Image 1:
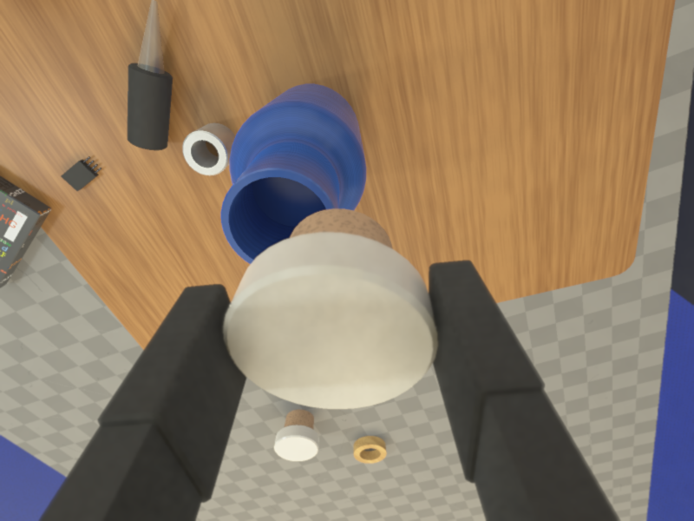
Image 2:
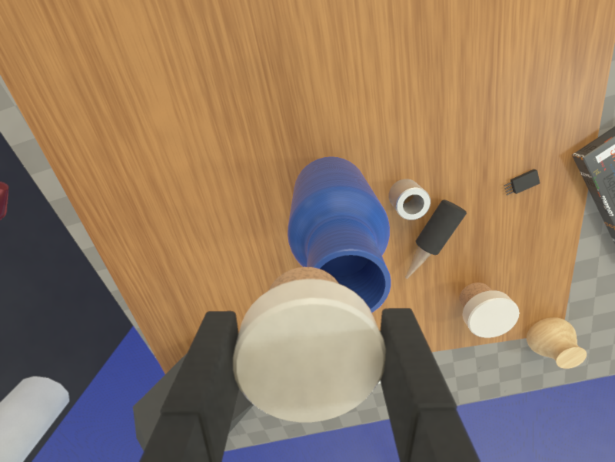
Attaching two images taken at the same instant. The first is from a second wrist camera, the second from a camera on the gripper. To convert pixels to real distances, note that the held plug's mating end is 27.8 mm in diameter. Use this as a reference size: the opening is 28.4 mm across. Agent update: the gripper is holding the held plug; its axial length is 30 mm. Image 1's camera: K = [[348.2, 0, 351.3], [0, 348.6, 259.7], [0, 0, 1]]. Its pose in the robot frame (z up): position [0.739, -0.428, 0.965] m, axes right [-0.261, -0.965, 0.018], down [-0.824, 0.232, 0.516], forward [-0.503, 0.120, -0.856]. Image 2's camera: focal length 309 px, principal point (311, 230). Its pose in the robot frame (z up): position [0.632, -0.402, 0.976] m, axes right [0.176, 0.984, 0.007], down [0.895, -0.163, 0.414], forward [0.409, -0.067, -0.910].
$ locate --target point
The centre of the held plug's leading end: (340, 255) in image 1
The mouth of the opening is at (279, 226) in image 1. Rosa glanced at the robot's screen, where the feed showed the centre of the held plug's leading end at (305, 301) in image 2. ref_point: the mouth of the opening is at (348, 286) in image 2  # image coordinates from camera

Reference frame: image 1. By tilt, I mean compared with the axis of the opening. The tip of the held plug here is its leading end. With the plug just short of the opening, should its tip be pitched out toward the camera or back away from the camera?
Back away from the camera
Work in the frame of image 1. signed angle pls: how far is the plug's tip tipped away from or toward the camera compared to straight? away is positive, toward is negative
-6°
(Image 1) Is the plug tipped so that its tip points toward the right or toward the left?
Its tip points toward the right.
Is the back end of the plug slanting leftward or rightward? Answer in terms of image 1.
It slants leftward.
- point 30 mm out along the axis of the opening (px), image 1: (257, 288)
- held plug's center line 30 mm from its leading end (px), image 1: (329, 351)
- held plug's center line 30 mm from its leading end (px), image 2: (310, 366)
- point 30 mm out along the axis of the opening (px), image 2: (360, 345)
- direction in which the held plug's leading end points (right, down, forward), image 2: [-0.07, -0.33, 0.94]
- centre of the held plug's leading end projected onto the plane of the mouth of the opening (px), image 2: (305, 279)
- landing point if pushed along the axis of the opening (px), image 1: (340, 231)
